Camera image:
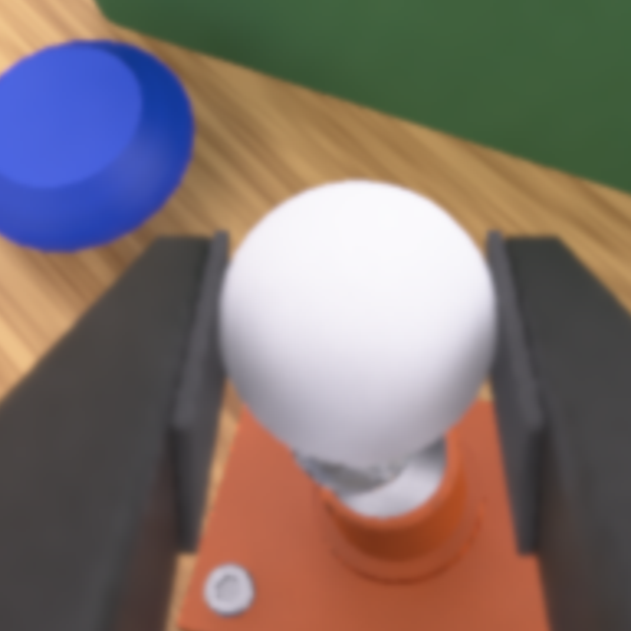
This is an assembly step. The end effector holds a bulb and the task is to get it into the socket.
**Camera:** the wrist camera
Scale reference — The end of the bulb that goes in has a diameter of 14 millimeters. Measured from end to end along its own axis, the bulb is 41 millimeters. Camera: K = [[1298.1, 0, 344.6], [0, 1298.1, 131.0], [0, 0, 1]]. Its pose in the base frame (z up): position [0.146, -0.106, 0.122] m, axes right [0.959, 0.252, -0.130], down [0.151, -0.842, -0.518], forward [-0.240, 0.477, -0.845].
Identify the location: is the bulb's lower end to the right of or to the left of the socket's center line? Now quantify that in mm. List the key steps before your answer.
Lower end at [353, 431], socket at [383, 452]
Gap along the axis ≈ 11.7 mm
Pushed straight in, it lands at [366, 465]
Its miss has a component of 20.7 px to the left
Scale that way ≈ 8.92 px/mm
Offset = 20.7 / 8.92 = 2.3 mm
Answer: Left, 2.3 mm
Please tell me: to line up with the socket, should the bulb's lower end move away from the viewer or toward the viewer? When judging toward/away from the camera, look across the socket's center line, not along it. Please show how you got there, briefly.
Lower end at [353, 431], socket at [383, 452]
Gap along the axis ≈ 11.7 mm
Pushed straight in, it lands at [366, 465]
Its miss has a component of 5.6 px toward the viewer
Scale that way ≈ 8.7 px/mm
Offset = 5.6 / 8.7 = 0.6 mm
Answer: Away
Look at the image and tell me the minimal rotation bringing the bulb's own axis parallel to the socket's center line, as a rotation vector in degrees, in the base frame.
[2, -8, 0]
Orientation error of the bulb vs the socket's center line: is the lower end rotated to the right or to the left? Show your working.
Lower end at [353, 431]
30 mm back along its center line: [357, 317]
If it were straight, that would be at [309, 317]
The difference has a component of 45.7 px to the right
At about 11.8 px/mm, that's 45.7 / 11.8 = 3.9 mm
Its tail end leans asin(3.9 / 30) = 7° that way, so its lower end points to the left
Answer: Left
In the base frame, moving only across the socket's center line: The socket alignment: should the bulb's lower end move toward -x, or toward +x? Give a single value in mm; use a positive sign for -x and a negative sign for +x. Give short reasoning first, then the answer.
Move to the right ≈ 2.3 mm, along [0.83, 0.55, 0.00]
Move away from the viewer ≈ 0.6 mm, along [-0.55, 0.83, 0.00]
x: 2.3 × 0.83 + 0.6 × -0.55 = 1.6 mm
Answer: -1.6
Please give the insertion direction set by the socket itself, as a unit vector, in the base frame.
[0.00, 0.00, -1.00]
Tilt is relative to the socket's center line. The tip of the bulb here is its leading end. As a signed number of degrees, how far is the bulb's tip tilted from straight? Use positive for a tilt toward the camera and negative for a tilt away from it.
-3°
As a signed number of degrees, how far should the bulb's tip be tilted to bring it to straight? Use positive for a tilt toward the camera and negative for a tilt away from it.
+3°
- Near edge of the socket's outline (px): [405, 512]
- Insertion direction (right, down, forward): [0.13, 0.52, 0.85]
